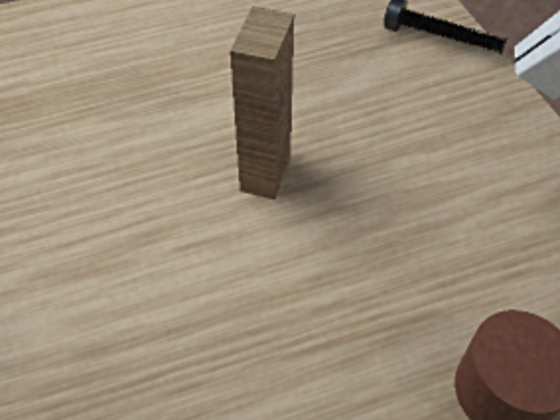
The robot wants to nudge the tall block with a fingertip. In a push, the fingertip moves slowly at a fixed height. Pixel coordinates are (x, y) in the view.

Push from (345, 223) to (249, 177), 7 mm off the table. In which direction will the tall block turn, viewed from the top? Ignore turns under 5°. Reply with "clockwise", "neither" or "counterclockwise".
clockwise
